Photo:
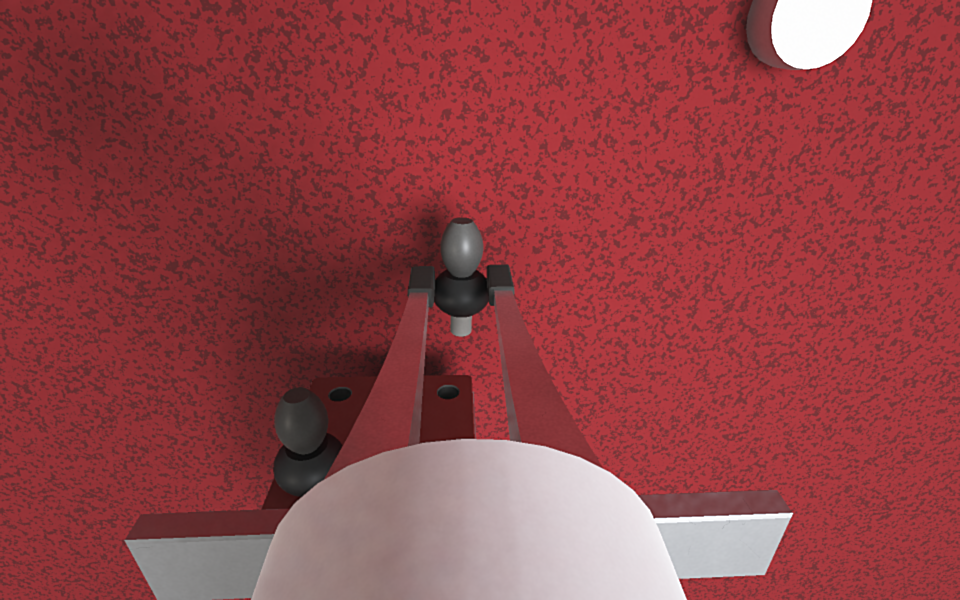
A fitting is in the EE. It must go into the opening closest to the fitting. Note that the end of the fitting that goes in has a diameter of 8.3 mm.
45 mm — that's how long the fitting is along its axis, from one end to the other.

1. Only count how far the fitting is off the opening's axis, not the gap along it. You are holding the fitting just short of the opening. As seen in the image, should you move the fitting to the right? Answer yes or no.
No
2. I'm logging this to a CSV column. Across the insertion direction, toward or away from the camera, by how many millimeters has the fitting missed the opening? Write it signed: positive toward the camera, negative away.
-3.5
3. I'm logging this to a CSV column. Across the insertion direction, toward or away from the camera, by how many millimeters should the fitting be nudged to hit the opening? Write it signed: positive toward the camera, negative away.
3.5
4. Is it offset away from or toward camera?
Away
